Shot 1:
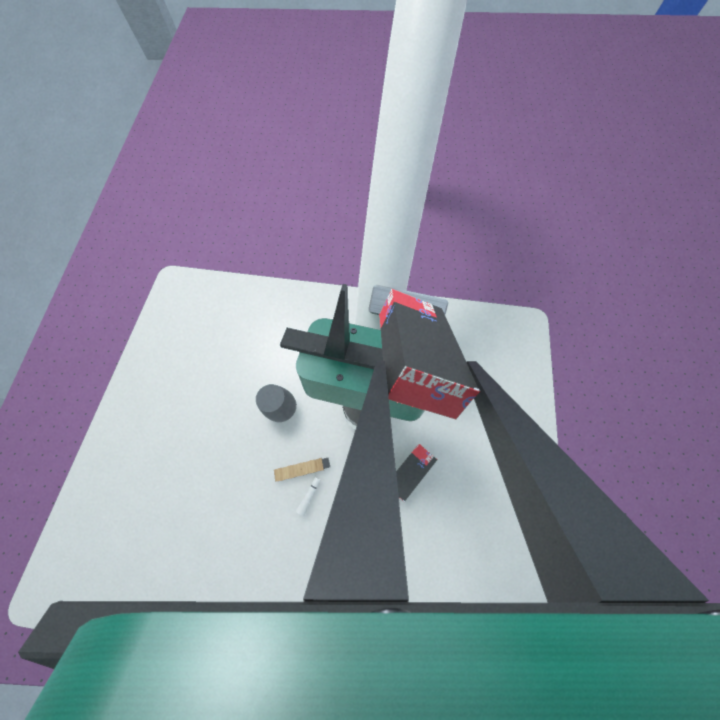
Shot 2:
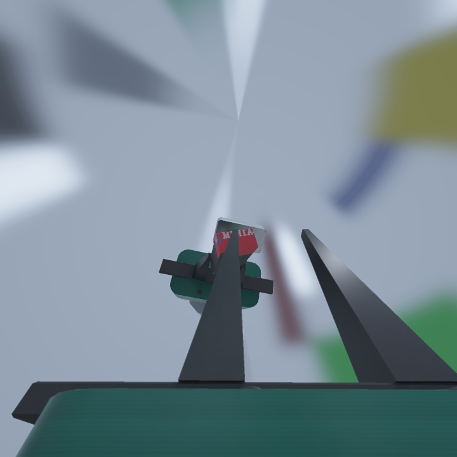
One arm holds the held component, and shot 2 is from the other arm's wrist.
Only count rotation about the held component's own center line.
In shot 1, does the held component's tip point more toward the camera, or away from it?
Away
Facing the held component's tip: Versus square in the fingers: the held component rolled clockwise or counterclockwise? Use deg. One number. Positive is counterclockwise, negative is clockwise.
22
